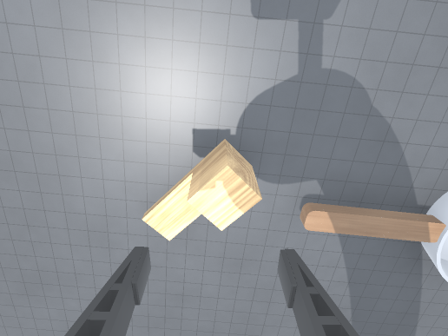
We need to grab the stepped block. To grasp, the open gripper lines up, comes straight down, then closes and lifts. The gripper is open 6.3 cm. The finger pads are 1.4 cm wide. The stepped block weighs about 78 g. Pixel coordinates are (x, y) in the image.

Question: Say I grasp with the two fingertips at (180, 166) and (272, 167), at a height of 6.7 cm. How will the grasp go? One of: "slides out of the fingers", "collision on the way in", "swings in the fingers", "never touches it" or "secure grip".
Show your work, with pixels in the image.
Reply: Way in: clear.
Between the pads: nothing. They close 0.4 cm short of it.
Answer: never touches it
